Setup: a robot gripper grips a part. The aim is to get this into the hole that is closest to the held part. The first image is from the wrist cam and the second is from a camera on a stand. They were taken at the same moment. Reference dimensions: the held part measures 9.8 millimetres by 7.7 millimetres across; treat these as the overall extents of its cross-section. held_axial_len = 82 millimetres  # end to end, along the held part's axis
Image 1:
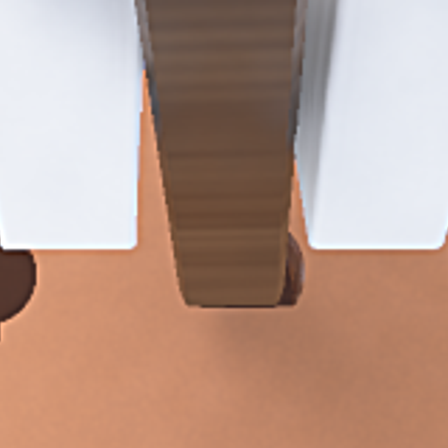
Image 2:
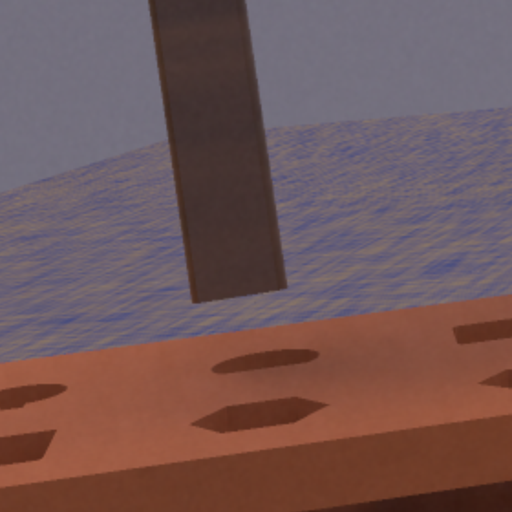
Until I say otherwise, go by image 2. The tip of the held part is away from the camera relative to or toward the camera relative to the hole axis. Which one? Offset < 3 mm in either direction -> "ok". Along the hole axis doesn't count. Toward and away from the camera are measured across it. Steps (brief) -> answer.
Leading end at (240, 295), hole at (265, 361)
Gap along the axis ≈ 7.4 mm
Pushed straight in, it lands at (248, 366)
Its miss has a component of 2.0 px toward the camera
Scale that way ≈ 1.86 px/mm
Offset = 2.0 / 1.86 = 1.1 mm
Final answer: ok

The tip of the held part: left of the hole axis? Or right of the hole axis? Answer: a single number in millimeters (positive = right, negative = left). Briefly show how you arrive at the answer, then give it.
Leading end at (240, 295), hole at (265, 361)
Gap along the axis ≈ 7.4 mm
Pushed straight in, it lands at (248, 366)
Its miss has a component of 17.2 px left
Scale that way ≈ 9.84 px/mm
Offset = 17.2 / 9.84 = 1.7 mm
Final answer: -1.7

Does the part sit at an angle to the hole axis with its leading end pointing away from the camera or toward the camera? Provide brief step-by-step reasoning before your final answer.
If it were straight, the part would be seen about 81° from end-on
It's seen about 88° from end-on
Its top leans 88 - 81 = 7° away from the camera, so its leading end points toward the camera
Final answer: Toward

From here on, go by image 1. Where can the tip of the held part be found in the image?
(231, 275)

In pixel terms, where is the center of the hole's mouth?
(246, 271)

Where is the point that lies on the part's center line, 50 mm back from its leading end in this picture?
(225, 111)

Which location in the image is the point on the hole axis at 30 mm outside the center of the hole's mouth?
(258, 232)

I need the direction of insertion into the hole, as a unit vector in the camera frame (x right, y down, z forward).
[0.06, 0.17, 0.98]

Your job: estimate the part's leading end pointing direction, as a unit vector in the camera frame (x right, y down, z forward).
[0.09, 0.29, 0.95]

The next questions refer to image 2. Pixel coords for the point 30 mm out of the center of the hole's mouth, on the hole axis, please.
(230, 77)

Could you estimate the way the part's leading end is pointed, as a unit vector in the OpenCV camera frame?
[0.15, 0.99, -0.04]

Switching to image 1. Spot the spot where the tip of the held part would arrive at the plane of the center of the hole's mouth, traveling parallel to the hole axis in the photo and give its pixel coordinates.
(229, 283)

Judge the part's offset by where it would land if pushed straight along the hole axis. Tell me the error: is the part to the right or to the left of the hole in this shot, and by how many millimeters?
To the left, 1.7 millimeters

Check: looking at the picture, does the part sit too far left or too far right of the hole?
Too far left
